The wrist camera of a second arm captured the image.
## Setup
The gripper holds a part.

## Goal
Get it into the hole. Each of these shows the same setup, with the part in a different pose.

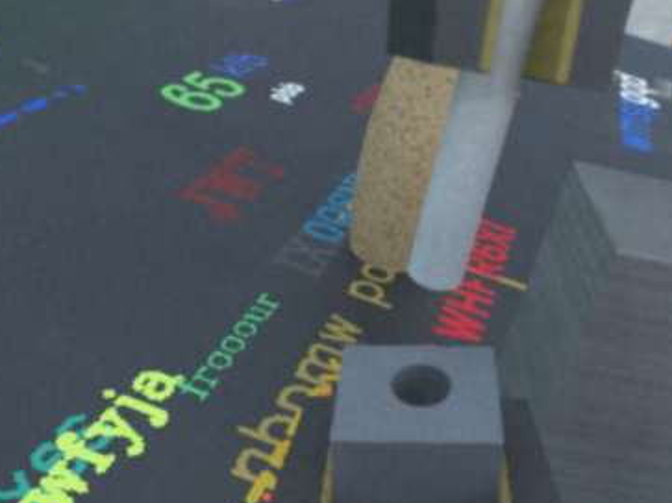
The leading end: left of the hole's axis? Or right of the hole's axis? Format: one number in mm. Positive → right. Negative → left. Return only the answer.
1

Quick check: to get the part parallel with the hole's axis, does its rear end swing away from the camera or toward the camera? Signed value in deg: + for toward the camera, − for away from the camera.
2

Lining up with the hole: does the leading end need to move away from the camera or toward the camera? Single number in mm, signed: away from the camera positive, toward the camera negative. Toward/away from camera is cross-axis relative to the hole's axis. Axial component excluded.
1

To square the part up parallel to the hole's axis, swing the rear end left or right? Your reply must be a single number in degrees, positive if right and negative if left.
-12

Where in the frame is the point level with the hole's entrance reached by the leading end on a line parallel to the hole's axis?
(431, 389)

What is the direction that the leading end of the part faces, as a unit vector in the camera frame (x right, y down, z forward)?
[-0.23, 0.88, 0.42]

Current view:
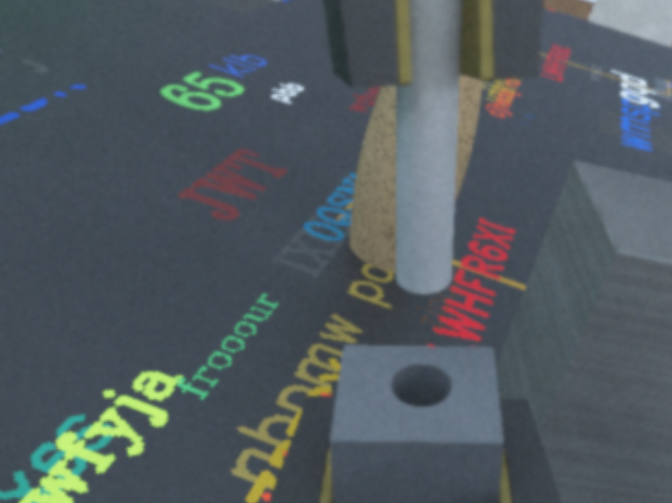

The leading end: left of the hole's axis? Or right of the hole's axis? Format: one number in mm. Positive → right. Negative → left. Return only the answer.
0

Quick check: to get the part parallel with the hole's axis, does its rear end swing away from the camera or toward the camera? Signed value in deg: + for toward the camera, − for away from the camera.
0

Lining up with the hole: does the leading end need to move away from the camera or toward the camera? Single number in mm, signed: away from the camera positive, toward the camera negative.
0

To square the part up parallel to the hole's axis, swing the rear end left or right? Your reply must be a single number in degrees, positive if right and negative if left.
0

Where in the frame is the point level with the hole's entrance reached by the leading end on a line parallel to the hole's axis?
(421, 384)

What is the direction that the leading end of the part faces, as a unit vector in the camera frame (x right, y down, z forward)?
[-0.02, 0.88, 0.47]
